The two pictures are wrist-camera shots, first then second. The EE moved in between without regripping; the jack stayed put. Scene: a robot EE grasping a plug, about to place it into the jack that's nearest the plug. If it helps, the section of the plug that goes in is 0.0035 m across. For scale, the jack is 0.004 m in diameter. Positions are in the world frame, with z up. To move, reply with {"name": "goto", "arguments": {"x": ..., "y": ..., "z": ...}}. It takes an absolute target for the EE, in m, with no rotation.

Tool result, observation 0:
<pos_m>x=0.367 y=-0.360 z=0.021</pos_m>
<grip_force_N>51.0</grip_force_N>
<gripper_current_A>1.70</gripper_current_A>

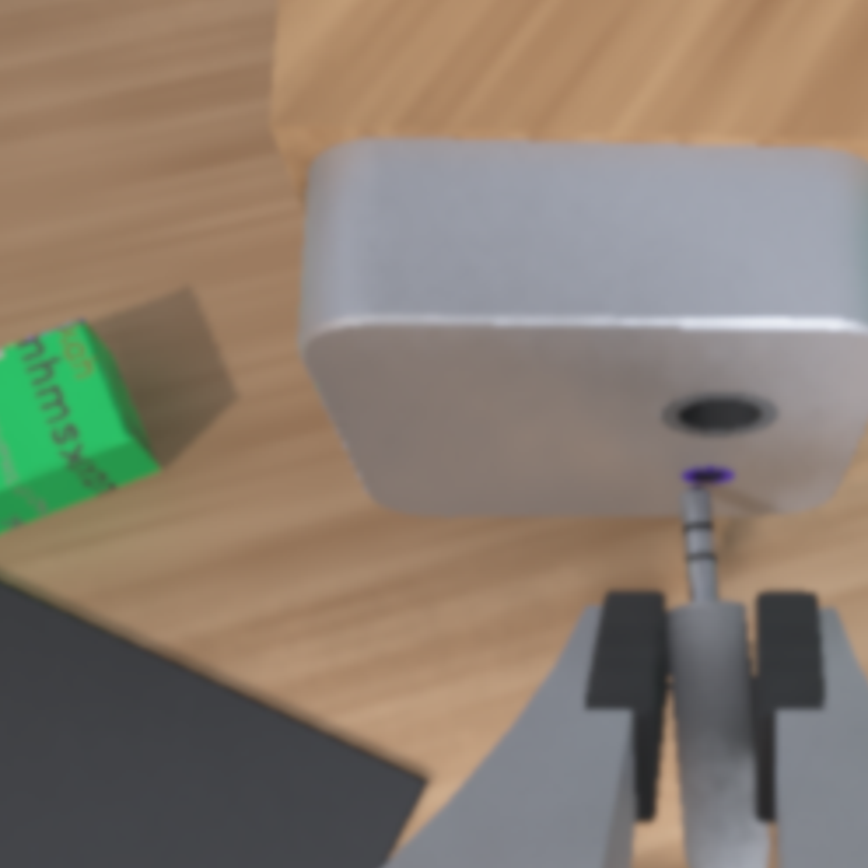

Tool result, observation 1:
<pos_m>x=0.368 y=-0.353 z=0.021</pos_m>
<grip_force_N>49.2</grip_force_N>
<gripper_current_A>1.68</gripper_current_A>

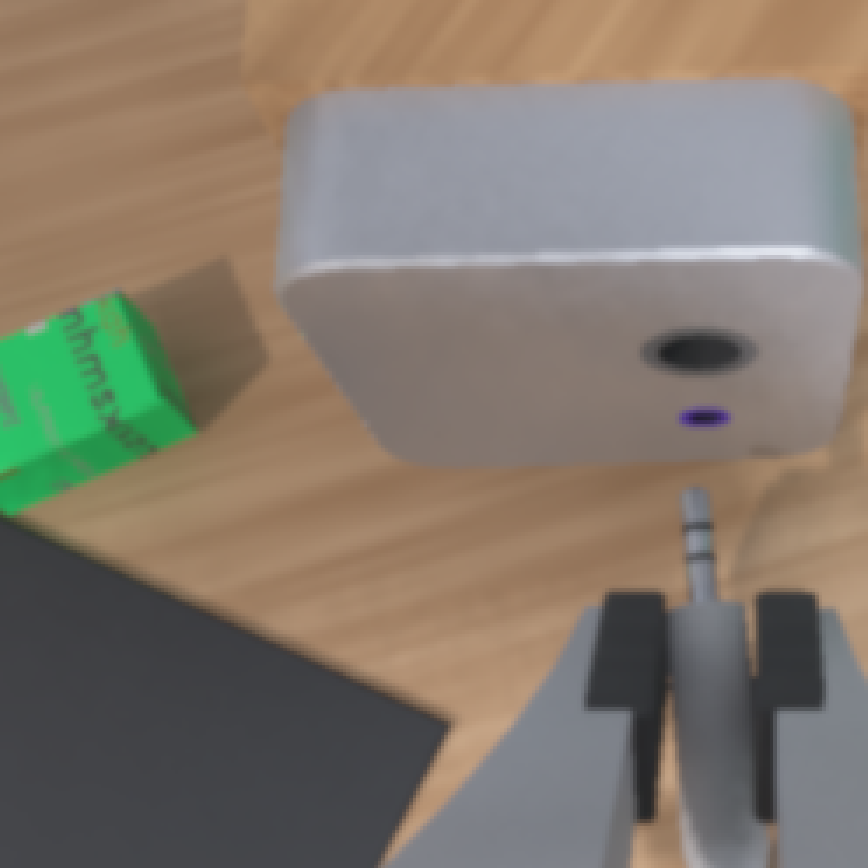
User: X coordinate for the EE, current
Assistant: 0.368
